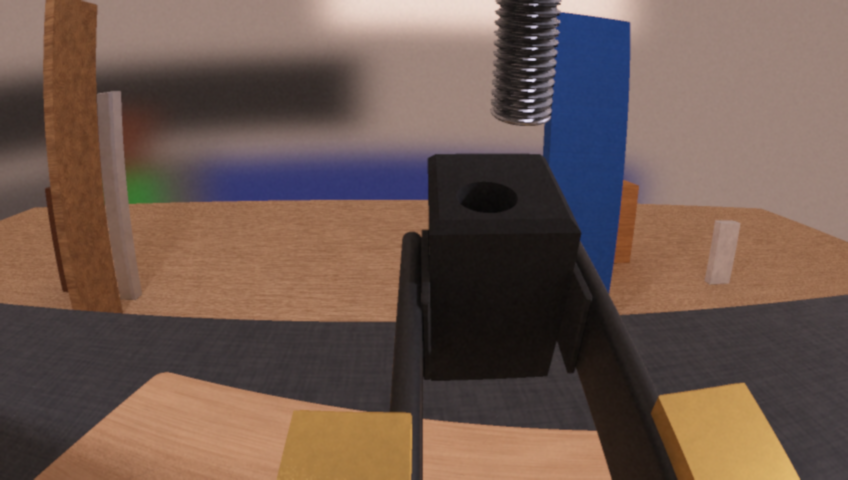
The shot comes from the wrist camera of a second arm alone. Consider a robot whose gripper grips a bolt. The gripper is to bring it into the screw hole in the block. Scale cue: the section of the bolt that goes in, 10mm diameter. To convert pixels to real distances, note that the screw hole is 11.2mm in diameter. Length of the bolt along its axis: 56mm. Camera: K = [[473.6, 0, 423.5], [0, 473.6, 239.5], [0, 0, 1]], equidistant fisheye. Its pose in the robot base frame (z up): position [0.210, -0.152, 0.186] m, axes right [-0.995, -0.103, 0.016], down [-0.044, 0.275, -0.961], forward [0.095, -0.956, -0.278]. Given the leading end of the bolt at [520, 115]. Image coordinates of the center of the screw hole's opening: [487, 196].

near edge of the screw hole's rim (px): [485, 212]
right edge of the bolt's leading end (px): [550, 117]
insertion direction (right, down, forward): [0.02, 0.81, 0.58]
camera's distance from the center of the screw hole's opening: 8.5 cm
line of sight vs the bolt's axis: 69 degrees
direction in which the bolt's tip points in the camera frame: [0.01, 0.80, 0.60]
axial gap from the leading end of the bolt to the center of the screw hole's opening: 16.5 mm
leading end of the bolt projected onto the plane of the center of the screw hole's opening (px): [512, 203]
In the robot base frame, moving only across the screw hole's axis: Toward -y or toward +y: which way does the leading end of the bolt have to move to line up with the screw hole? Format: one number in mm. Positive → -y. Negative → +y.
+1.8
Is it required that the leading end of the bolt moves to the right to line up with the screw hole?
no
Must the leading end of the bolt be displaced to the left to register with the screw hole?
yes
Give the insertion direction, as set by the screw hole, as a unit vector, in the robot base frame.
[0.00, -0.34, -0.94]
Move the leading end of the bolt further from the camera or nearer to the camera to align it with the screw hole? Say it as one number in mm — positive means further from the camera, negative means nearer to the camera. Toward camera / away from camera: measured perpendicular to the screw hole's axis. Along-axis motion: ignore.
+1.6
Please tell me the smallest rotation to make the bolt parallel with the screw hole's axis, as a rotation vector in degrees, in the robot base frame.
[1, 1, 0]
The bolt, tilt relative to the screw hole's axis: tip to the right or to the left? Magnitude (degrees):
left, 1 degree
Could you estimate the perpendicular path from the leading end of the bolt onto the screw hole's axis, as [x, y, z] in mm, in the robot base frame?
[4.5, -1.8, 0.7]
